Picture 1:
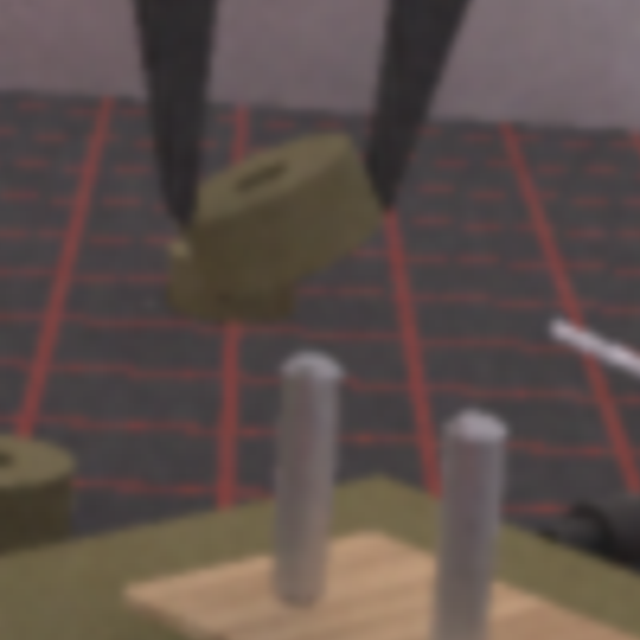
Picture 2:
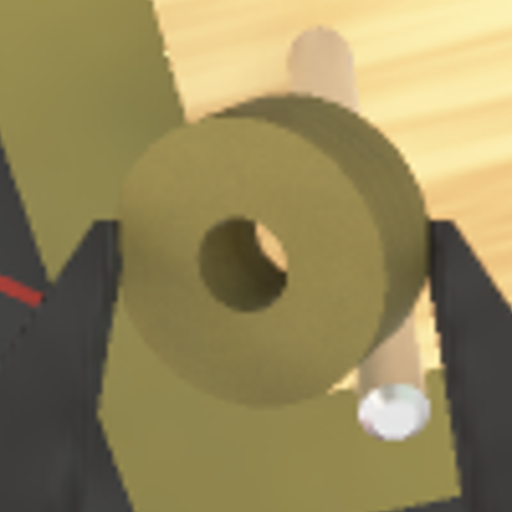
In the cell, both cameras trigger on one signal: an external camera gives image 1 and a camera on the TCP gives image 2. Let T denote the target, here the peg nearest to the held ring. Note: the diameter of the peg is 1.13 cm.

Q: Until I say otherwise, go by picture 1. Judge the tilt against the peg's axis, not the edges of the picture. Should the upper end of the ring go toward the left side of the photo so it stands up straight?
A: No
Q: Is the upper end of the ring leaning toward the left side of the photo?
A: Yes
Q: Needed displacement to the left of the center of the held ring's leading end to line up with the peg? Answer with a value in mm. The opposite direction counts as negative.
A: -5
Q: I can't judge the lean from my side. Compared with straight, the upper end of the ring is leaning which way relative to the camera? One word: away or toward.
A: toward
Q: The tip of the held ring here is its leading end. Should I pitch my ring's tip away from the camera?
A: No.
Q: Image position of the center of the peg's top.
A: [312, 360]
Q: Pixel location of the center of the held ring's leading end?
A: [295, 254]
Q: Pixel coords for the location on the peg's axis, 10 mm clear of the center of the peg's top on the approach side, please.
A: [316, 310]
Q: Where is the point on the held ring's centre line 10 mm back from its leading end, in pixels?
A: [274, 207]
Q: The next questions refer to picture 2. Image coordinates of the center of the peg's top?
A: [329, 169]
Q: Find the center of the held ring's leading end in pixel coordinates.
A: [298, 231]
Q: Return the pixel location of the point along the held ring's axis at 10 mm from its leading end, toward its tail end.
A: [265, 251]
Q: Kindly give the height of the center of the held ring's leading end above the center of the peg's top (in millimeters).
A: 21
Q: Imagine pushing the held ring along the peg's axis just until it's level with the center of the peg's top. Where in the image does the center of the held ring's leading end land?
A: [295, 164]
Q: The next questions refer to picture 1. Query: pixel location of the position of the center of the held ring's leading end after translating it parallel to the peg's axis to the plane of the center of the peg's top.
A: [288, 360]
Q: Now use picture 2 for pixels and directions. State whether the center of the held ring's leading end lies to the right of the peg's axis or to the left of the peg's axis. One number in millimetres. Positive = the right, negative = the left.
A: -5
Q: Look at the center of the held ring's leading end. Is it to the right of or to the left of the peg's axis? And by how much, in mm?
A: 5 mm left
